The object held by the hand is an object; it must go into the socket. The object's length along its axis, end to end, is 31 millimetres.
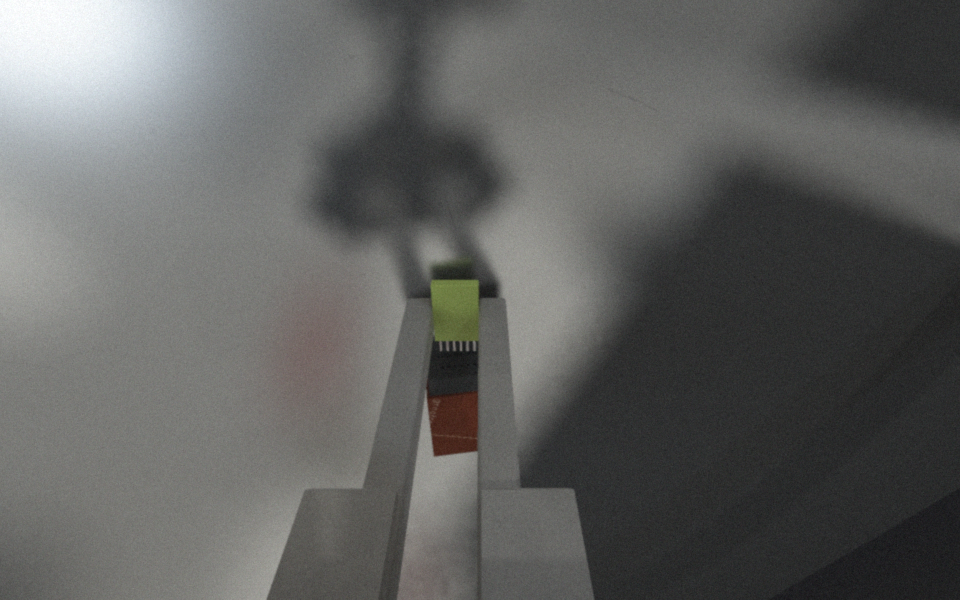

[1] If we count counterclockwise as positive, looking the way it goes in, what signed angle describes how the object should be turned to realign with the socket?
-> 8°
